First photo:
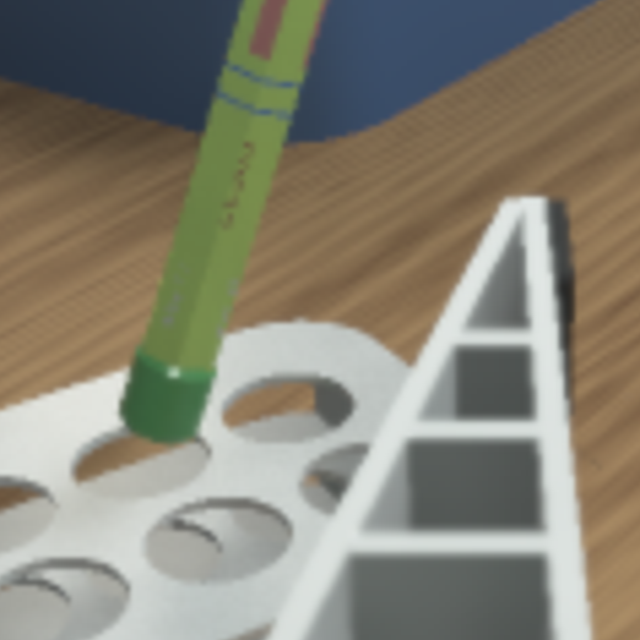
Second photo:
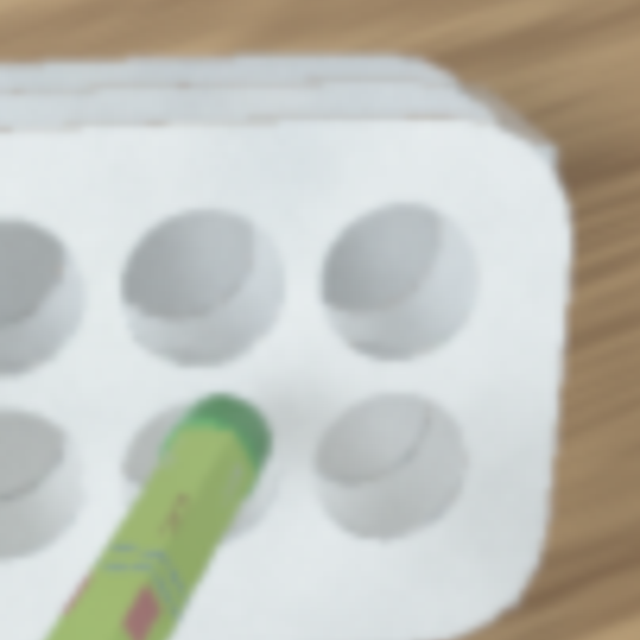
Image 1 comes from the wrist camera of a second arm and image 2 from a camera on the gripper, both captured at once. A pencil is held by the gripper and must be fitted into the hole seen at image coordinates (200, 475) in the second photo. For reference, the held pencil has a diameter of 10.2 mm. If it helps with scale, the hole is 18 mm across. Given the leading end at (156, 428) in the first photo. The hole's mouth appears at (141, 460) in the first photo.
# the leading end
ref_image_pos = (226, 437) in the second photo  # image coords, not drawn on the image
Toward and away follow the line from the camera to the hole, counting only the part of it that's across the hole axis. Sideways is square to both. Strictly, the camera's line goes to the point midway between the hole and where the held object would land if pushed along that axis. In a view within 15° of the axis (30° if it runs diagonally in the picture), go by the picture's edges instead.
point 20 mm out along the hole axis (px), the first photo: (123, 323)
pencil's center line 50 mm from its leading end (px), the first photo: (271, 44)
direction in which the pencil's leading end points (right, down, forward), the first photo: [-0.31, 0.90, 0.31]
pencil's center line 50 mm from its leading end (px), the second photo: (113, 628)
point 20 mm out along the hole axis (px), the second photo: (235, 556)
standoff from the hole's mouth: 9 mm
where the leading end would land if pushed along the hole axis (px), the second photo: (209, 402)
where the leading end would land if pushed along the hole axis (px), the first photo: (164, 492)

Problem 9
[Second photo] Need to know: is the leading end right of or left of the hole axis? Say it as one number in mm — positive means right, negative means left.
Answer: +4

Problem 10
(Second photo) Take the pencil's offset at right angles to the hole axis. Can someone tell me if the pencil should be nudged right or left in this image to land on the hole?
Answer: It should be nudged left.

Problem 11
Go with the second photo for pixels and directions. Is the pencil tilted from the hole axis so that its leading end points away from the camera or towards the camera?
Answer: away

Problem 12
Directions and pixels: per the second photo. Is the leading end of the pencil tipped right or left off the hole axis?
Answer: right

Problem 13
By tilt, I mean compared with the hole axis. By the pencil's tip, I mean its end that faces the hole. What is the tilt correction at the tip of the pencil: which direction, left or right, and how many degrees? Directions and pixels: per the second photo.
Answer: Left, 18°

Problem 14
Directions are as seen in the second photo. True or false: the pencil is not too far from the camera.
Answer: True

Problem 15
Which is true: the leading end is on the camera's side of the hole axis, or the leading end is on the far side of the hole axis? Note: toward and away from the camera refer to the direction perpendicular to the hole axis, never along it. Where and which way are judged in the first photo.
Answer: camera's side

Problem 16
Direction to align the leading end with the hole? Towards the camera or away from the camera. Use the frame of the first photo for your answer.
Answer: away
